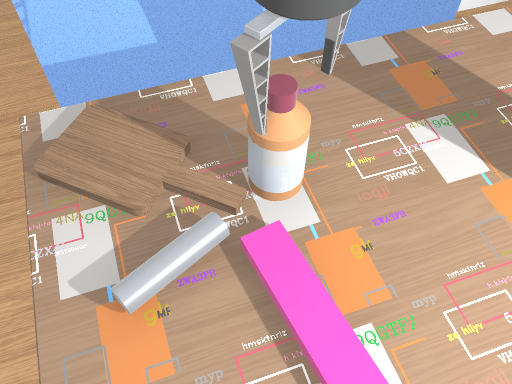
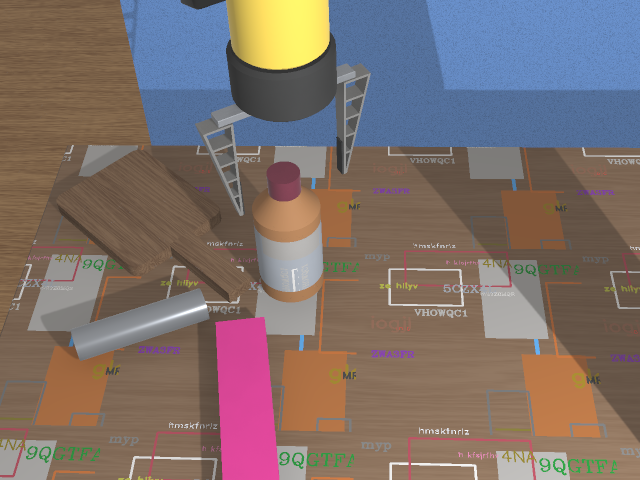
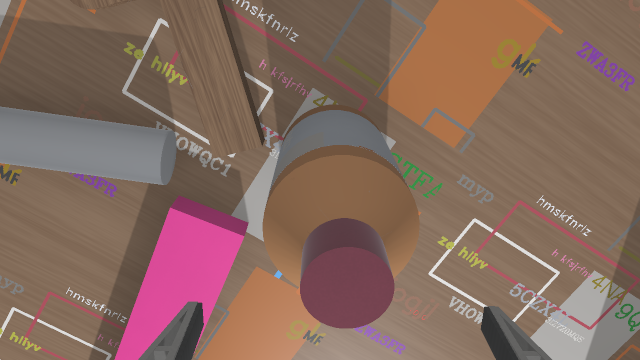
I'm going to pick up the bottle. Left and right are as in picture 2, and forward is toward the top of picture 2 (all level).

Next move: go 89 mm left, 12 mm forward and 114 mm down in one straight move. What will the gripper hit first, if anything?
The bottle
